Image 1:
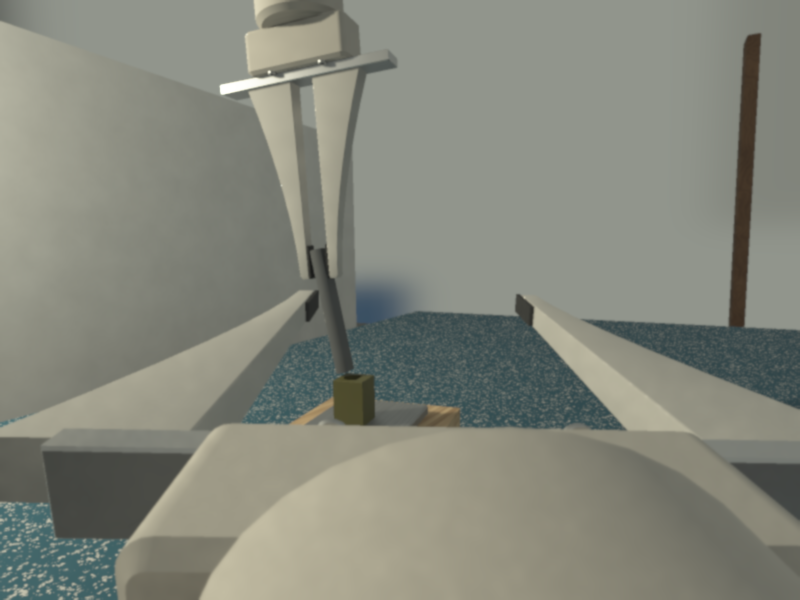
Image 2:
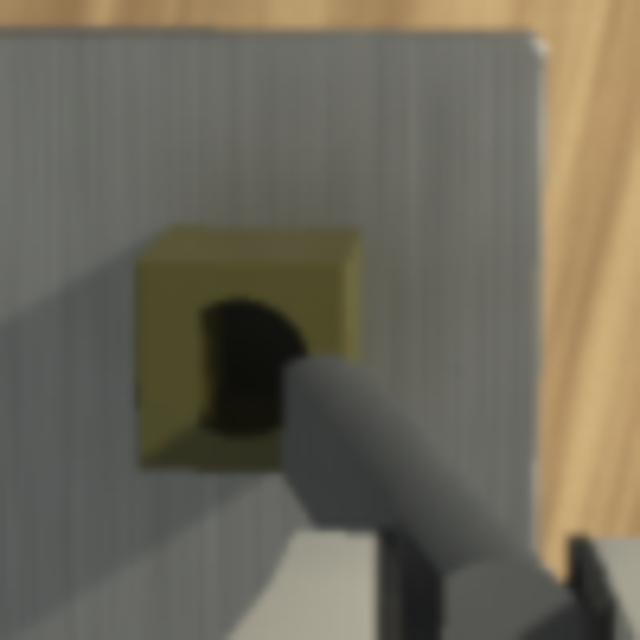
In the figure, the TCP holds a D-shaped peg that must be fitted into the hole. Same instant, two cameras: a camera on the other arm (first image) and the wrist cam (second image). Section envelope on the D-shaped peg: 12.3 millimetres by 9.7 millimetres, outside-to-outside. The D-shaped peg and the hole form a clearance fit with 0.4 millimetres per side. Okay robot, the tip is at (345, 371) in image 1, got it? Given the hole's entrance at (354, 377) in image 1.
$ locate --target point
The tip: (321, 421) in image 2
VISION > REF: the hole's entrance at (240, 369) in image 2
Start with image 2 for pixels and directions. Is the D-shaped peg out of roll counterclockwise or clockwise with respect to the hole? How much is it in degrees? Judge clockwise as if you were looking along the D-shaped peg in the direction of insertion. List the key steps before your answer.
Across its tip, its midline runs from (268, 422) to (374, 420)
Matched to the hole, that would run from (268, 423) to (374, 420)
So it's rolled about 1° clockwise
Answer: 1° clockwise

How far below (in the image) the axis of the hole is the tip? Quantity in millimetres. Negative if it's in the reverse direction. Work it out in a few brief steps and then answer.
Tip at (321, 421), hole at (240, 369)
Gap along the axis ≈ 2.4 mm
Pushed straight in, it lands at (323, 416)
Its miss has a component of 46.6 px toward the bottom of the picture
Scale that way ≈ 10.77 px/mm
Offset = 46.6 / 10.77 = 4.3 mm
Answer: 4.3

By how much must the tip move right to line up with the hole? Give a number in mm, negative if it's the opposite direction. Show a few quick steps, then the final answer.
Tip at (321, 421), hole at (240, 369)
Gap along the axis ≈ 2.4 mm
Pushed straight in, it lands at (323, 416)
Its miss has a component of 82.4 px right
Scale that way ≈ 10.9 px/mm
Offset = 82.4 / 10.9 = 7.6 mm
Answer: -7.6

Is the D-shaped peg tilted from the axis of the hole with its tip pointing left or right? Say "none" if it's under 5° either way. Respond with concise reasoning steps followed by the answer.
Tip at (321, 421)
50 mm back along its center line: (417, 549)
If it were straight, that would be at (277, 551)
The difference has a component of 139.4 px right
At about 13.63 px/mm, that's 139.4 / 13.63 = 10.2 mm
Its rear end leans asin(10.2 / 50) = 12° that way, so its tip points left
Answer: left

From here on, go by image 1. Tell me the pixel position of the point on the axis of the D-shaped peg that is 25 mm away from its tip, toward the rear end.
(337, 332)

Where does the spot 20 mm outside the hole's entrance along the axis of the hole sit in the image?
(353, 345)

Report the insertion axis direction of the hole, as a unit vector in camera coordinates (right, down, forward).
[0.01, 0.99, 0.10]

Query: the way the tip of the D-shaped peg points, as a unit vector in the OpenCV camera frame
[0.21, 0.98, 0.03]

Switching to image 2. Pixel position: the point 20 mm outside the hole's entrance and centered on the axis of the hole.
(218, 409)

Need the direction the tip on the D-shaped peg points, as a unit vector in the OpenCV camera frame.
[-0.16, -0.24, 0.96]

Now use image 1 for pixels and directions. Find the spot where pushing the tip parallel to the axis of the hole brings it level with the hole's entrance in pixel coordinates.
(345, 374)
